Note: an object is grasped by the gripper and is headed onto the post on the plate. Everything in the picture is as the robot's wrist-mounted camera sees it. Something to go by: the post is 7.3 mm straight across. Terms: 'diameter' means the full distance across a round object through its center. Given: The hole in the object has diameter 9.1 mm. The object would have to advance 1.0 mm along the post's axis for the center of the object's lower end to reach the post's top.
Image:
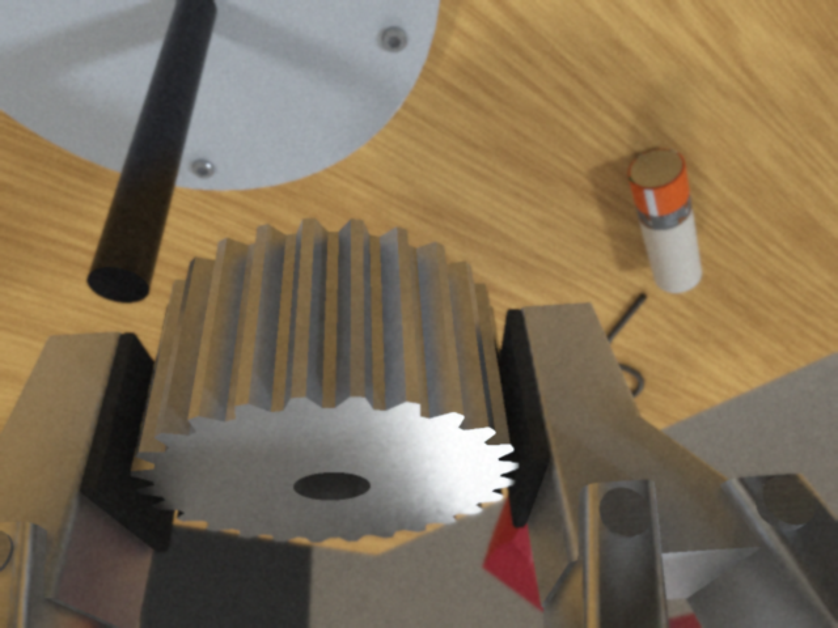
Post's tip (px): [118, 285]
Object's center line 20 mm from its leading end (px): [332, 466]
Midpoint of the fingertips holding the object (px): [333, 365]
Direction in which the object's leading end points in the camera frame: [-0.06, -0.81, 0.59]
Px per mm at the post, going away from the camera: 4.9
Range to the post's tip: 8.8 cm
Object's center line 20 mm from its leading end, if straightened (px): [332, 466]
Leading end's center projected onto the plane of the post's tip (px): [335, 324]
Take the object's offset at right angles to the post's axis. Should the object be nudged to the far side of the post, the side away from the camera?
No
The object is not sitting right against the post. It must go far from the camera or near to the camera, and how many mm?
Near to the camera, by 2.2 mm.
